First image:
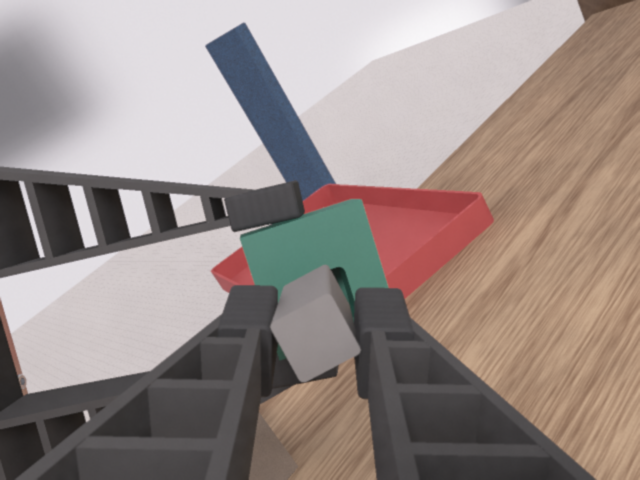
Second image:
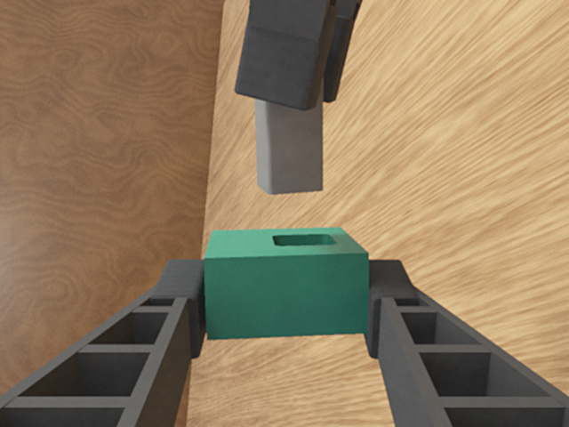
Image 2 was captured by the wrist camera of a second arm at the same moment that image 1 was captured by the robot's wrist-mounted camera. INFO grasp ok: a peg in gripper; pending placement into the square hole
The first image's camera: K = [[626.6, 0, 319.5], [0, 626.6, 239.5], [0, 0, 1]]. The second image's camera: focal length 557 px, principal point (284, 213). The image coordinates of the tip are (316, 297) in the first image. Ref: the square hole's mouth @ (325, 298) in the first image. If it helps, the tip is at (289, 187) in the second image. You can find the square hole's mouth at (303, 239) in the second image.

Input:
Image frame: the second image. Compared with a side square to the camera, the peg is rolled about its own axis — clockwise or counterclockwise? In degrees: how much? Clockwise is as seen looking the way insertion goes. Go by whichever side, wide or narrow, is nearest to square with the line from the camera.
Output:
counterclockwise, 16°

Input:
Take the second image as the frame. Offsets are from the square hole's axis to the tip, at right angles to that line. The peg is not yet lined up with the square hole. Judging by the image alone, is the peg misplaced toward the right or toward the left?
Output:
Toward the left

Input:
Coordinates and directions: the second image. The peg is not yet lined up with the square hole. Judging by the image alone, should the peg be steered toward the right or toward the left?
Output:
Toward the right

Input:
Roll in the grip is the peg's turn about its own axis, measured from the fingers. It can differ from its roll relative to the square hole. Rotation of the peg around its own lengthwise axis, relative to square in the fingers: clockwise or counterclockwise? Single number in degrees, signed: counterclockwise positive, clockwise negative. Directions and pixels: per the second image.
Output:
29

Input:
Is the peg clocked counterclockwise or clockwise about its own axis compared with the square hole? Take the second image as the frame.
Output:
counterclockwise

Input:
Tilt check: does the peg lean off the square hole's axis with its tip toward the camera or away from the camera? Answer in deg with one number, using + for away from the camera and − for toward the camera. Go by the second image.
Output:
6

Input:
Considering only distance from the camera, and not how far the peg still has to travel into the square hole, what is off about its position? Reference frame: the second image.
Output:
It is too close to the camera

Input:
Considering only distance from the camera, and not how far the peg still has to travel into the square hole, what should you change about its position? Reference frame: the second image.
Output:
Move it farther from the camera
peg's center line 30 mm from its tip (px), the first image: (315, 325)
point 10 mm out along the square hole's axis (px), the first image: (330, 305)
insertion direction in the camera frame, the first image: [-0.11, -0.07, 0.99]
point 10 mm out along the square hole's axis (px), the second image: (302, 197)
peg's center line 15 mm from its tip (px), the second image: (288, 120)
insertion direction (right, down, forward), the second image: [0.01, 0.99, 0.14]
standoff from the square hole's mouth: 12.6 mm
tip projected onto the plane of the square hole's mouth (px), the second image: (289, 242)
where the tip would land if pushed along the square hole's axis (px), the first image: (311, 289)
